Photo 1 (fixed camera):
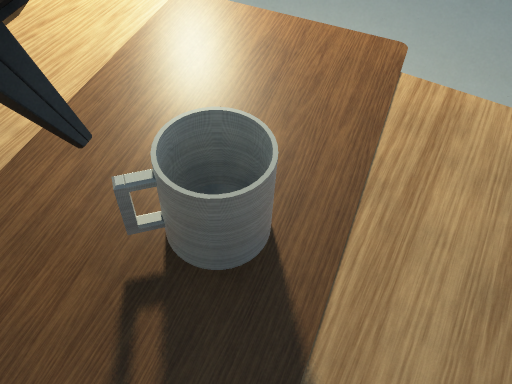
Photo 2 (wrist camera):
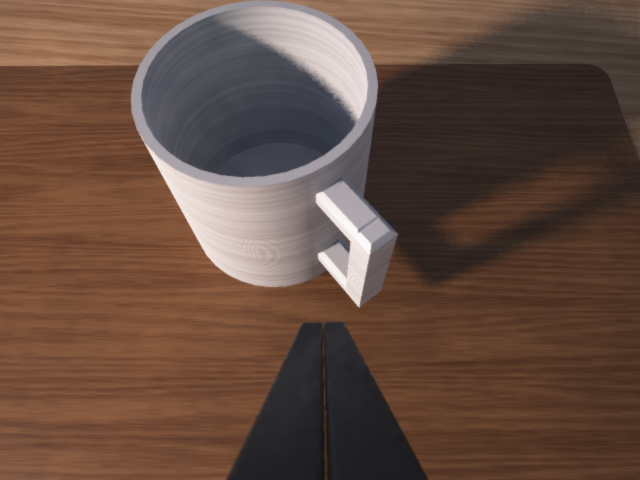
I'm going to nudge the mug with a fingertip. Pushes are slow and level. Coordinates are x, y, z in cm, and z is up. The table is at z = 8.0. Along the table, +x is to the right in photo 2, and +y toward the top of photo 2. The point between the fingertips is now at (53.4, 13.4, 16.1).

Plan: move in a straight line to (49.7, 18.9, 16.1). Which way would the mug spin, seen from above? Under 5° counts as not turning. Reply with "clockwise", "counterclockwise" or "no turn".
clockwise
